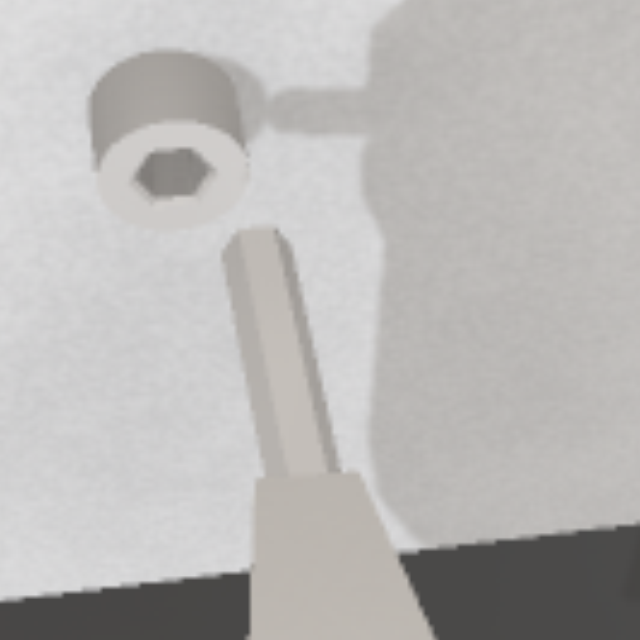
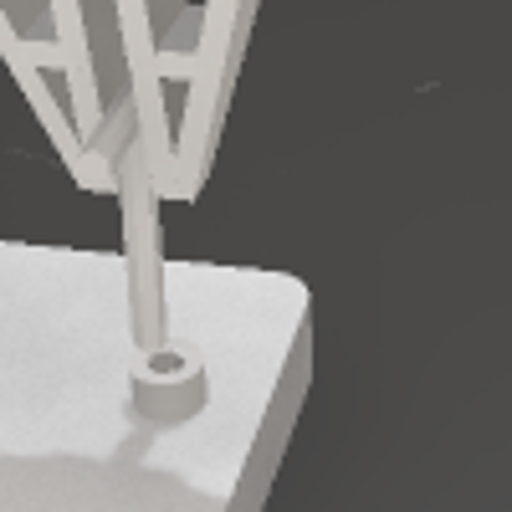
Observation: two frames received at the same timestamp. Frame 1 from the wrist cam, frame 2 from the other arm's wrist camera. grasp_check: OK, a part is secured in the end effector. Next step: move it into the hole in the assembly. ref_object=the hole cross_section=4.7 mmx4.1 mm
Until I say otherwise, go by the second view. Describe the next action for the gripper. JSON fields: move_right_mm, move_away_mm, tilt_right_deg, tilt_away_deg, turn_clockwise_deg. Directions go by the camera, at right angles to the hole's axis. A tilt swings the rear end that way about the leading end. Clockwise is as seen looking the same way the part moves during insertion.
{"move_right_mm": 1.7, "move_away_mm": 4.0, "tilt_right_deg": -2, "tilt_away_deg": 2, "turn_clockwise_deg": -2}
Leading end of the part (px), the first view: (255, 246)
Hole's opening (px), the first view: (173, 177)
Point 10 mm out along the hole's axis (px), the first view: (190, 299)
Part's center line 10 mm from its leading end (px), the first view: (280, 368)
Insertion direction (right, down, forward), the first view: [-0.15, -0.85, 0.51]
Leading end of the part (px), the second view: (150, 342)
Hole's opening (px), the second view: (166, 360)
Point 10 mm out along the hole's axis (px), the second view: (158, 296)
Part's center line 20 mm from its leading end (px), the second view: (140, 210)
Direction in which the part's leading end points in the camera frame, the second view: [0.01, 0.82, 0.58]
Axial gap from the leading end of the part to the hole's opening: 6 mm
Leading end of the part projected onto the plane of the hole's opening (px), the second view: (155, 382)
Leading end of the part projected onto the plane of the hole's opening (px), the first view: (243, 172)

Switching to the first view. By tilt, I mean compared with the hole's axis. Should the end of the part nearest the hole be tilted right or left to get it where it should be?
right

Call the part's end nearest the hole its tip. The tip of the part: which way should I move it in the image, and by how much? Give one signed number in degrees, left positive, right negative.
-2°

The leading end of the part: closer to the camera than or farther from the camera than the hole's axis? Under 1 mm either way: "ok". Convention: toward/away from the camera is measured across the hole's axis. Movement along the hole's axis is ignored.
ok

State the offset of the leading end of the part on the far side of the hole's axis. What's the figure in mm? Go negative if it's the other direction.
0
